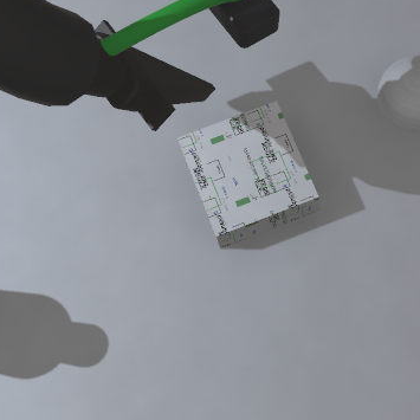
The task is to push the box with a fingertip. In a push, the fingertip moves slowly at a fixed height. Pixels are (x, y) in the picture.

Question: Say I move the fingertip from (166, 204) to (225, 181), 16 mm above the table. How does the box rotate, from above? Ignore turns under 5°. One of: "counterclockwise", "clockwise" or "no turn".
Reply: no turn

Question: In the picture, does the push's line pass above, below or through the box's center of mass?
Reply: Through it

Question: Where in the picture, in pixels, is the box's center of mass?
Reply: (248, 174)

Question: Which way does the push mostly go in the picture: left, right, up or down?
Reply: right
